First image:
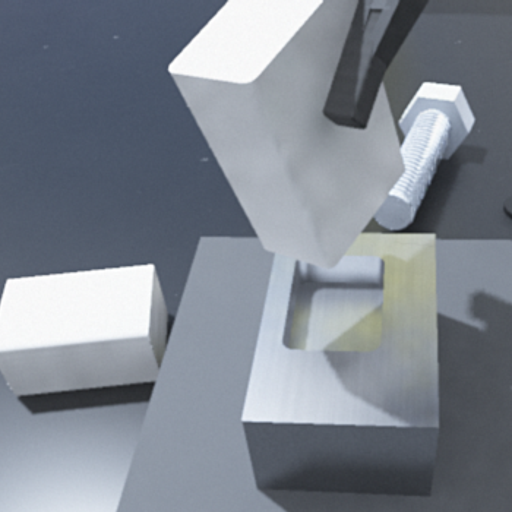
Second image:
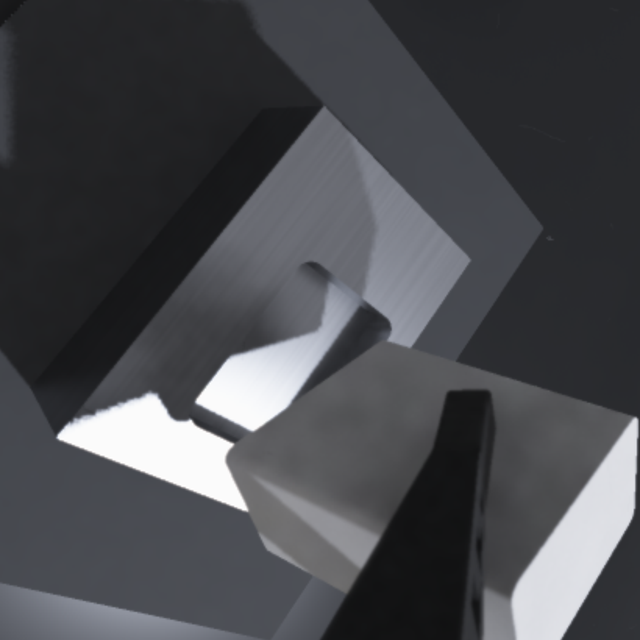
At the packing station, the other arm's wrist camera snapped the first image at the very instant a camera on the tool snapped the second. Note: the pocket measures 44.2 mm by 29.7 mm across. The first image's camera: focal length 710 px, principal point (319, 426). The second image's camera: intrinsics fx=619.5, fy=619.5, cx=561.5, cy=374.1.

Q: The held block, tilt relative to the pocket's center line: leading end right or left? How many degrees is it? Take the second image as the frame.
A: 16 deg left
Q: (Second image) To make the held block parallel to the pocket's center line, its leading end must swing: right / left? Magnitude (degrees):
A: 16 deg right
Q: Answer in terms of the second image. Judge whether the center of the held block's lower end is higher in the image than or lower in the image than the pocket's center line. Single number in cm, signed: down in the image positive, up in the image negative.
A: 0.63
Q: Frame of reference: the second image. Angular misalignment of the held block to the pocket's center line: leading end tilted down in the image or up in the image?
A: up
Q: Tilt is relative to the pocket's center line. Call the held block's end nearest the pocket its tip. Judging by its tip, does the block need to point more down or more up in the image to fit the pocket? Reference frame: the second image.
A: down
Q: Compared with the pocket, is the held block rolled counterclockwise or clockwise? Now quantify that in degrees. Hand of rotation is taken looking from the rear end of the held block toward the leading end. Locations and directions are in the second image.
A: 31 deg clockwise
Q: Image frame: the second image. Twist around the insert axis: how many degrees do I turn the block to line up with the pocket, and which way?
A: 31°, counterclockwise
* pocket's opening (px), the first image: (335, 300)
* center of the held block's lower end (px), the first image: (334, 208)
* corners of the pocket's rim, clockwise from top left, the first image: (296, 255), (385, 256), (380, 352), (280, 349)
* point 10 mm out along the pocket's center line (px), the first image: (334, 275)
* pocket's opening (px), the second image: (300, 368)
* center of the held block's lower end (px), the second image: (331, 440)
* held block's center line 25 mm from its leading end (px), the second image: (428, 480)
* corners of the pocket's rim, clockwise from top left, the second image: (307, 254), (397, 326), (294, 473), (181, 420)
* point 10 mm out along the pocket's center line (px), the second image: (320, 379)
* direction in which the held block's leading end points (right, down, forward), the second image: [-0.87, -0.26, 0.41]
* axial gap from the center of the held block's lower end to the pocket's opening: 2.73 cm
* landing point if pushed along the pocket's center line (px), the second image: (276, 400)
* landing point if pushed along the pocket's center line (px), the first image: (337, 281)
